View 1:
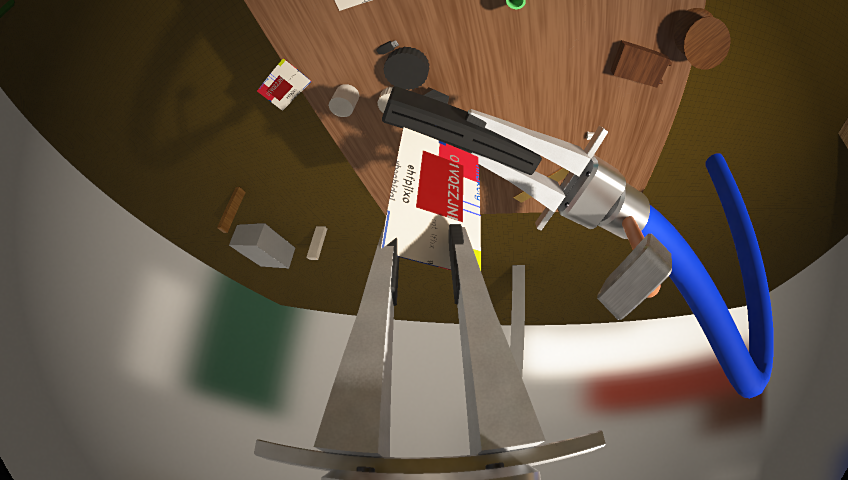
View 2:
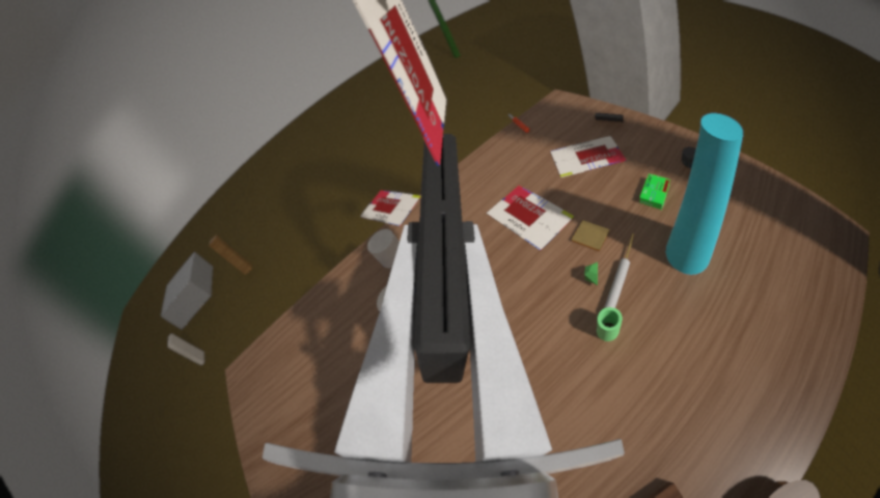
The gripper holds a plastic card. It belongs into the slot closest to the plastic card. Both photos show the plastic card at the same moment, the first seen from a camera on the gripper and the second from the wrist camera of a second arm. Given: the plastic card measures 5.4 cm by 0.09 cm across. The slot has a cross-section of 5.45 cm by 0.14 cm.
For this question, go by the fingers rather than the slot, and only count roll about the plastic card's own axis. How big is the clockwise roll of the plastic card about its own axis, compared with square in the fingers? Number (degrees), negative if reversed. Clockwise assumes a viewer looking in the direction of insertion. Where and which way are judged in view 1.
25

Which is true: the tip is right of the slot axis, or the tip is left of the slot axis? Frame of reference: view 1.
Right

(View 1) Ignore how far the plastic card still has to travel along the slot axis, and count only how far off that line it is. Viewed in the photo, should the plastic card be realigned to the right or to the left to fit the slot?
Left

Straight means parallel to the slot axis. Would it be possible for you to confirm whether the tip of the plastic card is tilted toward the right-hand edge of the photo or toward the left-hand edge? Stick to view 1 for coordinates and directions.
It is tilted toward the right-hand edge.

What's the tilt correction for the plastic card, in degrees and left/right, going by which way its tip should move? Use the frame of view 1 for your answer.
8° left

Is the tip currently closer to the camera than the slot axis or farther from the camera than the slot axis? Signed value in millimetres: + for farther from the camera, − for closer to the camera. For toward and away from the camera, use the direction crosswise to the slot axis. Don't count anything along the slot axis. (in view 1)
4

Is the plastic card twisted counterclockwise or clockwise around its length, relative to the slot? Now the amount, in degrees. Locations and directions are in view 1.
4 deg clockwise

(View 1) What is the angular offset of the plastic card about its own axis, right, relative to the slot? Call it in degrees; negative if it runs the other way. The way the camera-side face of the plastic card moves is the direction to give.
4

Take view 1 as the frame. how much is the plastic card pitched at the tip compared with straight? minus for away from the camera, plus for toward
+19°

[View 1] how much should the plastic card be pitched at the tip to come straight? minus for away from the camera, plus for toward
-19°
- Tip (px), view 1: (442, 142)
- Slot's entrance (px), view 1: (428, 124)
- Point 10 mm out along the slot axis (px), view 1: (428, 128)
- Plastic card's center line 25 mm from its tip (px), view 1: (440, 170)
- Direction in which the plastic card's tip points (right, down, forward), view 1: [0.08, -0.85, 0.51]
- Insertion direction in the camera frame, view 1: [-0.03, -0.64, 0.77]
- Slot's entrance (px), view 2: (442, 163)
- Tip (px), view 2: (442, 127)
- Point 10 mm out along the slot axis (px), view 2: (442, 147)
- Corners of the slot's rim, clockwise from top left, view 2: (440, 137), (443, 137), (444, 198), (441, 198)
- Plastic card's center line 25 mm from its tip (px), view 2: (420, 79)
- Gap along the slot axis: 26 mm
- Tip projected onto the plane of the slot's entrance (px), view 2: (442, 174)
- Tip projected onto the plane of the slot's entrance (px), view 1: (439, 128)
